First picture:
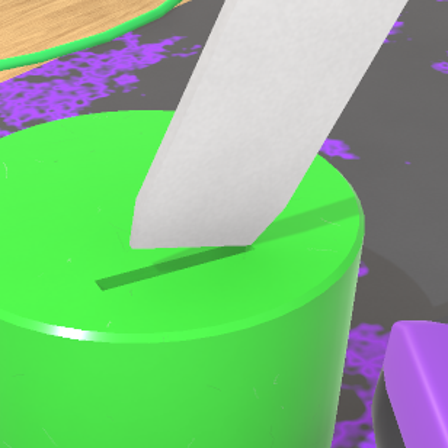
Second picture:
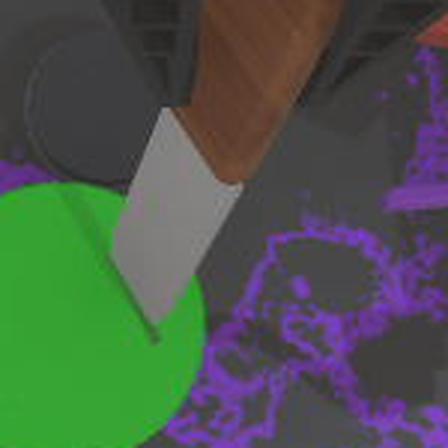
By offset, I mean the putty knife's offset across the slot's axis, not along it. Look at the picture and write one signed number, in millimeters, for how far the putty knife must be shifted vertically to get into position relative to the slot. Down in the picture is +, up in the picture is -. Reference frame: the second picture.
+2 mm
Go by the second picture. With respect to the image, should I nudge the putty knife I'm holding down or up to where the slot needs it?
down
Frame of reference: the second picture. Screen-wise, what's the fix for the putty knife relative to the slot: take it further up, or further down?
Take it further down on the screen.
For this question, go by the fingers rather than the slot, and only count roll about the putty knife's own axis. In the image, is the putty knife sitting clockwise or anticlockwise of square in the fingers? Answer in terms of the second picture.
anticlockwise
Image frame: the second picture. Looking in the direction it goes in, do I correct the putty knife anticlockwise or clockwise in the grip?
clockwise
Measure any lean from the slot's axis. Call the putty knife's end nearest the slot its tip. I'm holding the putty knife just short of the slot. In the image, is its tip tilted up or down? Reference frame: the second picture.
Down
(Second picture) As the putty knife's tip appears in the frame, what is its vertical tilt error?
Tip tilted down
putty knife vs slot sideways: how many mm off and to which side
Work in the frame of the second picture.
1 mm, left
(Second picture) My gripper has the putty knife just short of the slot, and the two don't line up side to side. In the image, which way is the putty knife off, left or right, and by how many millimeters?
Left, 1 mm
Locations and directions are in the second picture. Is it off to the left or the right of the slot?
left
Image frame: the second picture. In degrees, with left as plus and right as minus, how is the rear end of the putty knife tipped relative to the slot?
-6.7°
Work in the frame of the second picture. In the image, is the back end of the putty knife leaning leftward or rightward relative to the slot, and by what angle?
Rightward, 6.7°
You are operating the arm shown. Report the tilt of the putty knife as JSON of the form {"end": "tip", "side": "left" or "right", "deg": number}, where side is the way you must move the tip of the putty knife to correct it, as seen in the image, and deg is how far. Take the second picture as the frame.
{"end": "tip", "side": "right", "deg": 6.7}
